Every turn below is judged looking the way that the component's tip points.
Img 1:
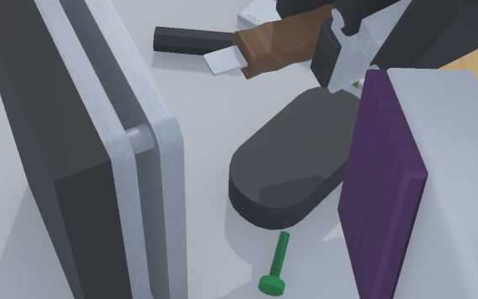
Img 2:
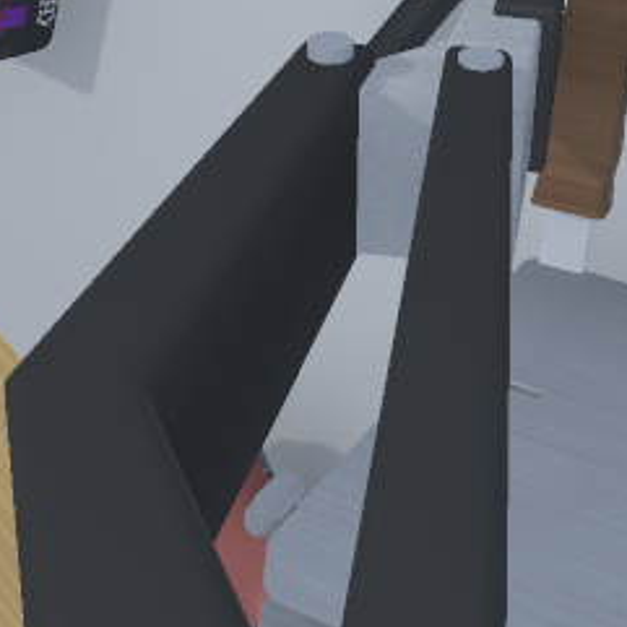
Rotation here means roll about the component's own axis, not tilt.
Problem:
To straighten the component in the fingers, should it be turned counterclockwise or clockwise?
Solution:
Counterclockwise
